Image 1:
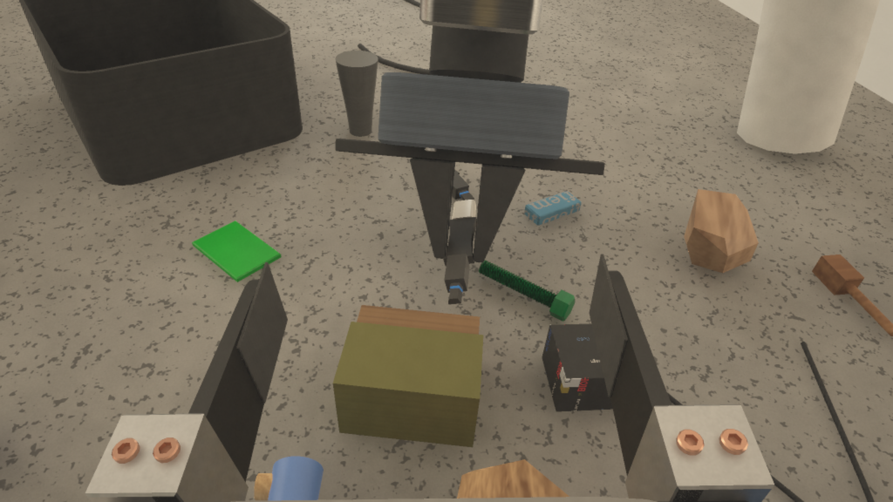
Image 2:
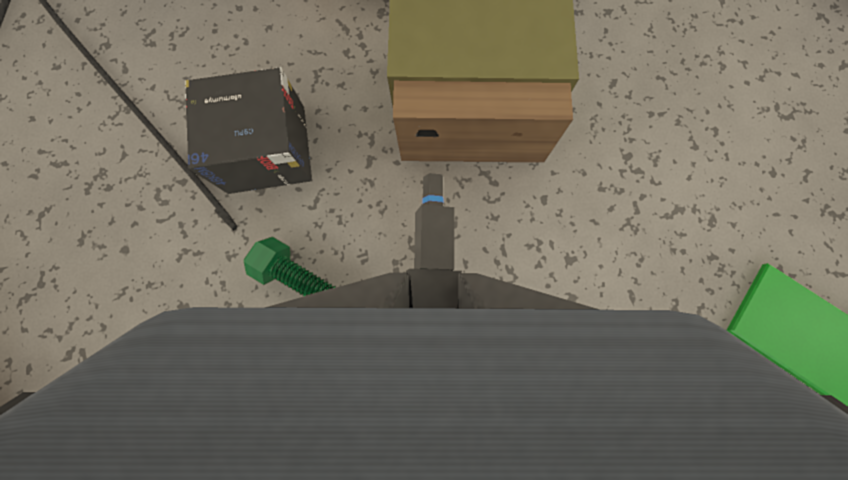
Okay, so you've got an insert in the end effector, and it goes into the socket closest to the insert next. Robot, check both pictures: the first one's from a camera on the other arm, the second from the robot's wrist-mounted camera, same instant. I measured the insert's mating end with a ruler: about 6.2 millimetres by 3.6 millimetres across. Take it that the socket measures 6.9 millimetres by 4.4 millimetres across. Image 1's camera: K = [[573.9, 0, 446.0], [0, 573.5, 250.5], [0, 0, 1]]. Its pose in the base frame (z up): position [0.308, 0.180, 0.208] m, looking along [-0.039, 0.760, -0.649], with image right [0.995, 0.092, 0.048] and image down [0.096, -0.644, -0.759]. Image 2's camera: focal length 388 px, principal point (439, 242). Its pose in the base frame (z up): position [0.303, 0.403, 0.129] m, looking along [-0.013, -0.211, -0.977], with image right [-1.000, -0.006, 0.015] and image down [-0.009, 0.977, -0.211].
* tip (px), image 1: (454, 301)
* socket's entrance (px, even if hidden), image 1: (456, 328)
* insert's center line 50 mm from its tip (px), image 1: (462, 232)
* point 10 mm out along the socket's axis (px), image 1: (458, 311)
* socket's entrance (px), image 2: (427, 133)
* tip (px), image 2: (434, 175)
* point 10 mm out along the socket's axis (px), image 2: (426, 164)
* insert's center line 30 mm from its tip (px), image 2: (433, 279)
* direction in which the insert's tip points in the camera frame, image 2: [0.01, -0.98, 0.21]
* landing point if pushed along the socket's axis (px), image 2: (434, 130)
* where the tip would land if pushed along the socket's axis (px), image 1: (451, 325)
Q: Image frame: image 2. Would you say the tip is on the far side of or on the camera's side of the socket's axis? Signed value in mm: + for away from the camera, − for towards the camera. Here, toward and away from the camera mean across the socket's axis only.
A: -2.0
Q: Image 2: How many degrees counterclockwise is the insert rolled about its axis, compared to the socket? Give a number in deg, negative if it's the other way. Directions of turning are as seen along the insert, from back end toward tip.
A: -15
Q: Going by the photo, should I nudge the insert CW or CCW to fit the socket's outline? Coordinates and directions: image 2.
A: Nudge it 15° CCW.
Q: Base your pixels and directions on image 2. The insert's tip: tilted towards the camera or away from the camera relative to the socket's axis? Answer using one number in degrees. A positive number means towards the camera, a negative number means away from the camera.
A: 0
